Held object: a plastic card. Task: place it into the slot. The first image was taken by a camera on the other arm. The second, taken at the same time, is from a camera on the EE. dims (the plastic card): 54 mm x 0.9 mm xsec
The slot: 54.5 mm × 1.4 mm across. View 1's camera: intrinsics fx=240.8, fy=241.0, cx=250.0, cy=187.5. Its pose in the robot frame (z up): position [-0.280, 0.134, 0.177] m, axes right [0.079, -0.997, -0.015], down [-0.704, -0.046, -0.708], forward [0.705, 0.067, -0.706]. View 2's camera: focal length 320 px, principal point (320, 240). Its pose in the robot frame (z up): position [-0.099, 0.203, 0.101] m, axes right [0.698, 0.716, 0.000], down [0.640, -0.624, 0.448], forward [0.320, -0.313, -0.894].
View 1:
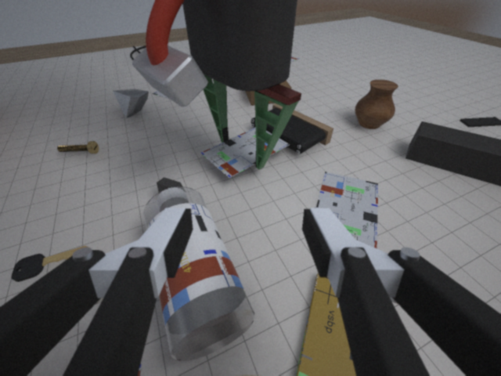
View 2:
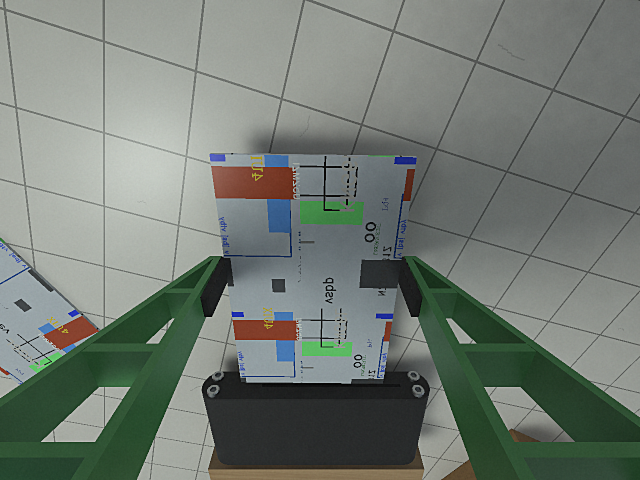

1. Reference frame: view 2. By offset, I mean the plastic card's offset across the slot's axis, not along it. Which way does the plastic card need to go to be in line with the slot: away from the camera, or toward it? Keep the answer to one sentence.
It needs to go away from the camera.

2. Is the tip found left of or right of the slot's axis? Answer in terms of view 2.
Left

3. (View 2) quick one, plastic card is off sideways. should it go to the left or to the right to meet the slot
to the right

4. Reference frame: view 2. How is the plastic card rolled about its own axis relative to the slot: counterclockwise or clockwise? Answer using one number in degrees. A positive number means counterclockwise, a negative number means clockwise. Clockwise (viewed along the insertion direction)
0.0
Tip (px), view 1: (273, 135)
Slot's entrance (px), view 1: (271, 132)
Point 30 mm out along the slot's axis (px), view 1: (253, 142)
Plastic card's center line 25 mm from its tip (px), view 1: (257, 142)
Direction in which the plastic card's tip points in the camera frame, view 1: [0.76, -0.46, 0.45]
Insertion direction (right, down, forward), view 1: [0.75, -0.47, 0.46]
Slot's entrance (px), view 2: (331, 385)
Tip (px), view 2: (312, 382)
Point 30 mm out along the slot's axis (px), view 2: (332, 326)
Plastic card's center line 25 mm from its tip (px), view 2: (312, 332)
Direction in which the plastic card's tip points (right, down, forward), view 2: [-0.01, 0.89, 0.45]
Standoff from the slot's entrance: 4 mm
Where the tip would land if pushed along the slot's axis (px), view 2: (312, 389)
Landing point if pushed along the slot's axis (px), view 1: (275, 133)
